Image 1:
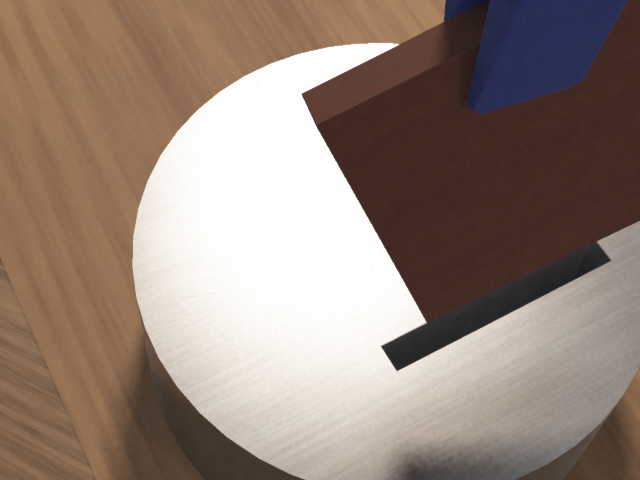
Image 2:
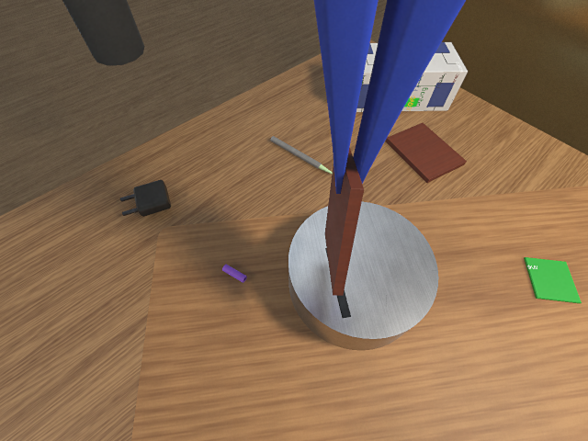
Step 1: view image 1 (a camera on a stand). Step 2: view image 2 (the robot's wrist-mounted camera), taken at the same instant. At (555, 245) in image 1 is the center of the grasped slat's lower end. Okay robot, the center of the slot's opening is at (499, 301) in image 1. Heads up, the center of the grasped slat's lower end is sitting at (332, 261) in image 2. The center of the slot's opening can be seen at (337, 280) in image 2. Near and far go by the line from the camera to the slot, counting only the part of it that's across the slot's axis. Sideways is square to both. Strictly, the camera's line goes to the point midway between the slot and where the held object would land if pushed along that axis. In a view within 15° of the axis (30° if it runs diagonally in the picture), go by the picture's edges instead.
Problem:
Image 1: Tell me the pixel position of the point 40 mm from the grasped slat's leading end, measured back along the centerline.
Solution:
(530, 142)
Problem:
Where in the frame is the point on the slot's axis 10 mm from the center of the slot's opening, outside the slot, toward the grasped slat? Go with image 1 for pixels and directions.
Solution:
(507, 279)
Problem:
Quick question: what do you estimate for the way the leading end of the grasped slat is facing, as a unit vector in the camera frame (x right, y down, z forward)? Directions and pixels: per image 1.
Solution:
[0.28, 0.41, 0.87]
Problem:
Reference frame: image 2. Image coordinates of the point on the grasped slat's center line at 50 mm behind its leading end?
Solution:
(342, 199)
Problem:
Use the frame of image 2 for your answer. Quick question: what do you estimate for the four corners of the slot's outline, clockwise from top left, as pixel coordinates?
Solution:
(325, 248), (333, 247), (351, 316), (342, 318)
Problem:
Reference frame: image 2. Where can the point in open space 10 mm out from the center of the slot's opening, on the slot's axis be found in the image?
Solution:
(339, 275)
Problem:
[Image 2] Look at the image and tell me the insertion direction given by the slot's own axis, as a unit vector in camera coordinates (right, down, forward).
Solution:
[0.00, 0.54, 0.84]
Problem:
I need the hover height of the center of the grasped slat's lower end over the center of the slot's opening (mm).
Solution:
35.8 mm
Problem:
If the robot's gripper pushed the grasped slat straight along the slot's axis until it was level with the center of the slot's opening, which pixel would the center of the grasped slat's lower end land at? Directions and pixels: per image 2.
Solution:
(327, 281)
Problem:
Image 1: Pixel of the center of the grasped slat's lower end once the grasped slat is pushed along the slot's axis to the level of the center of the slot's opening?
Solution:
(517, 329)
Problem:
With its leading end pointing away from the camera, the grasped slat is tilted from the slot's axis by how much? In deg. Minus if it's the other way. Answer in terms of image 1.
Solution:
13
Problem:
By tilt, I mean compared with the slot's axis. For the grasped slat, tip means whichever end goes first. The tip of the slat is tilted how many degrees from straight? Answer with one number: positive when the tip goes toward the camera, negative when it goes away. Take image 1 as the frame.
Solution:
-13°
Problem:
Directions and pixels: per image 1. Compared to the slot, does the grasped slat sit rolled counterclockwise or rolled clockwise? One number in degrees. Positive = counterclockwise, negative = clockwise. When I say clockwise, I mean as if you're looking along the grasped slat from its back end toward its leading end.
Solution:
-9
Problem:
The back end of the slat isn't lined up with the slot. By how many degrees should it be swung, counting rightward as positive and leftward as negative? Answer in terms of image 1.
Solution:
+15°
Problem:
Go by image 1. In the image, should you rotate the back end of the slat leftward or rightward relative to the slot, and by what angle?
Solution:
Rightward, 15°
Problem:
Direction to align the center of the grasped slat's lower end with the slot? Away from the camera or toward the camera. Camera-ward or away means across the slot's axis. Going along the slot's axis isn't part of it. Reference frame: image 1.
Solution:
Away
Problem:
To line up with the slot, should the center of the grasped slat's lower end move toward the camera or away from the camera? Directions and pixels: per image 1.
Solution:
Away
